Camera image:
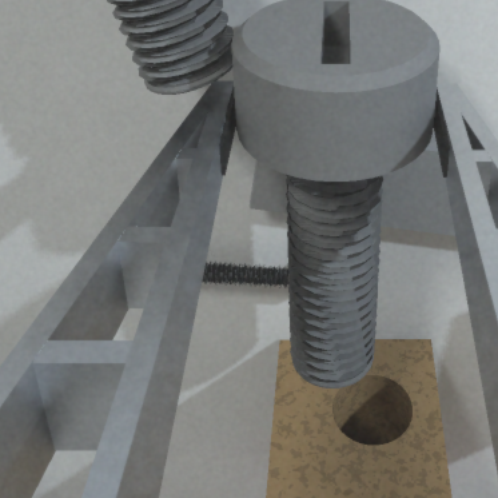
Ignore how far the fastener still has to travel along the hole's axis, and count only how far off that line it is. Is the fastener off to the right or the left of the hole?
It's off to the left.
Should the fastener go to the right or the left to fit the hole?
It should go to the right.
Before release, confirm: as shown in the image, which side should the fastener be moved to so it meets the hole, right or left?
Right
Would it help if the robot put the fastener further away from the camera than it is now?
Yes
